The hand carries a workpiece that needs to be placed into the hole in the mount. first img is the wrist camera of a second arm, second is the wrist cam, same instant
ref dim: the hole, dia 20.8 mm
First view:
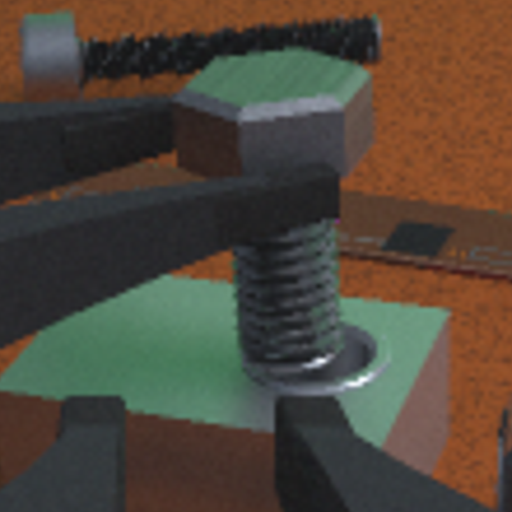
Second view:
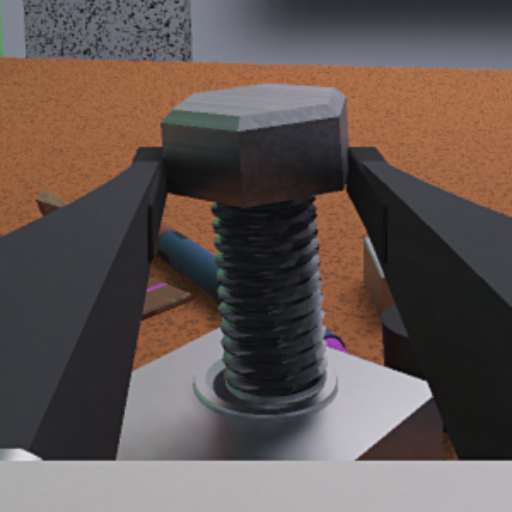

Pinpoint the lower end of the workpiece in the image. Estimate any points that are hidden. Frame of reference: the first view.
(290,350)
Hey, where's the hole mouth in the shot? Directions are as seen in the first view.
(315,350)
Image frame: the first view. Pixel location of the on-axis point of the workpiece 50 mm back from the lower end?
(273,98)
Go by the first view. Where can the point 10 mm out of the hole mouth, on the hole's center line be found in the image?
(314,304)
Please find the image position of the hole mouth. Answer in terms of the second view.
(265,377)
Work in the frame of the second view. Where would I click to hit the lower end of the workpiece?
(276,379)
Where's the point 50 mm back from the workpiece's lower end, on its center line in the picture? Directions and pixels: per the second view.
(257,120)
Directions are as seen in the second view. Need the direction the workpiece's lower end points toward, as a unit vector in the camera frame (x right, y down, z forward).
[0.08, 0.99, 0.12]
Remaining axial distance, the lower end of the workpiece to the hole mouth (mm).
2.5 mm
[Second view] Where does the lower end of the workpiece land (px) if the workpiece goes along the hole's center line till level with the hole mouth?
(276,392)
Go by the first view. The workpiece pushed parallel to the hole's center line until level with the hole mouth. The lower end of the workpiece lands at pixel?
(291,361)
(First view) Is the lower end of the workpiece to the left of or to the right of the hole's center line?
left
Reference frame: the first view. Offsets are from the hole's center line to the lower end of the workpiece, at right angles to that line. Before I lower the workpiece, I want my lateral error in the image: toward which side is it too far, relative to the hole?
The left.
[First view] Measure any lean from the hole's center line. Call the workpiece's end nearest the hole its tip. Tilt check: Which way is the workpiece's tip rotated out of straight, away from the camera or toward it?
The tip is rotated 3° toward the camera.
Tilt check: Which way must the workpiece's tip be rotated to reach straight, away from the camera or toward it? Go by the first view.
The tip must be rotated 3° away from the camera.
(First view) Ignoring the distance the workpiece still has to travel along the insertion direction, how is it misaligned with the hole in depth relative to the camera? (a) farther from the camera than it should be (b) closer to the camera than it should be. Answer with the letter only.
b
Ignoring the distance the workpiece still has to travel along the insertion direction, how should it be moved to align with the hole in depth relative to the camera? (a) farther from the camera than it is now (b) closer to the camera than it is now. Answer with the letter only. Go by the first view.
a
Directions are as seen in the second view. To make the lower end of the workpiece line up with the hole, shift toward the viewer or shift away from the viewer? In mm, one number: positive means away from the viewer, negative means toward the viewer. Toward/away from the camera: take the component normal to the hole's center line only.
5.8
